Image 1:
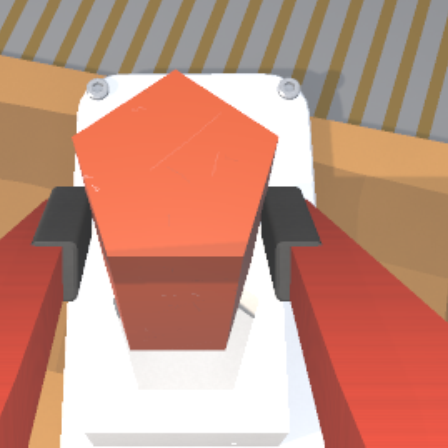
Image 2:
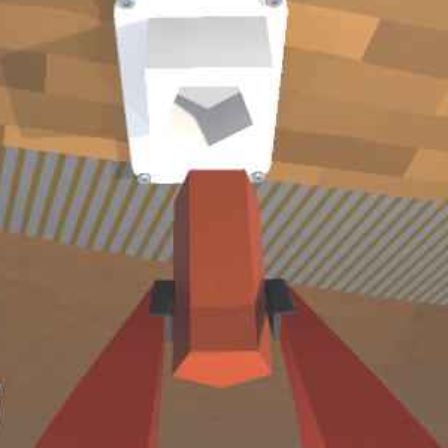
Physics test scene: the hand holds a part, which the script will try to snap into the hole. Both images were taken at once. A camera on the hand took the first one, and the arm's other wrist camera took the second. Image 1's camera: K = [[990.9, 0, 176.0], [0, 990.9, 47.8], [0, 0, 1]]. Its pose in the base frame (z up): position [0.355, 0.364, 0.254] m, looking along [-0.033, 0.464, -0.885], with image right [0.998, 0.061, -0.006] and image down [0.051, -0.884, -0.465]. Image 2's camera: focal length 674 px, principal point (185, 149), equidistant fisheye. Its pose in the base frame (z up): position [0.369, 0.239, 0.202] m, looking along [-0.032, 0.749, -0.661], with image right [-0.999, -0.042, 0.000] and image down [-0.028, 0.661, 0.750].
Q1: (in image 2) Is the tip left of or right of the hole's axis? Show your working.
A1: Tip at (216, 192), hole at (208, 114)
Gap along the axis ≈ 36.1 mm
Pushed straight in, it lands at (213, 113)
Its miss has a component of 4.6 px right
Scale that way ≈ 2.78 px/mm
Offset = 4.6 / 2.78 = 1.7 mm
So: right
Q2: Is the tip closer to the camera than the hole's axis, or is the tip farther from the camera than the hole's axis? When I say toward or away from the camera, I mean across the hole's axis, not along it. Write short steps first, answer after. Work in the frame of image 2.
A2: Image 2: tip at (216, 192), hole at (208, 114)
Image 1: tip at (177, 285), hole at (186, 323)
Let g be the gap along the axis, d the offset away from image 2's camera, and s the offset to the right in image 2
s ≈ 1.7 mm
In image 2 it looks 25.4 mm out along the axis: 0.72 g + 0.7 d = 25.4
In image 1 it looks 6.9 mm out along the axis: 0.21 g + 0.98 d - 0.05 s = 6.9
Solving: g = 35.8 mm, d = -0.5 mm
So: closer
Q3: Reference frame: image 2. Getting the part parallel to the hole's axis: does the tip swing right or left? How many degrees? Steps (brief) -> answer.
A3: Tip at (216, 192)
50 mm back along its center line: (221, 332)
If it were straight, that would be at (221, 332)
The difference has a component of 0.1 px right
At about 3.55 px/mm, that's 0.1 / 3.55 = 0.0 mm
Its rear end leans asin(0.0 / 50) = 0° that way
So: 0°
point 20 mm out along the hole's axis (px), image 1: (186, 301)
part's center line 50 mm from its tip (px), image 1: (175, 196)
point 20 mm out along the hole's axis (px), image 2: (210, 156)
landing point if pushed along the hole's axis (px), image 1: (178, 326)
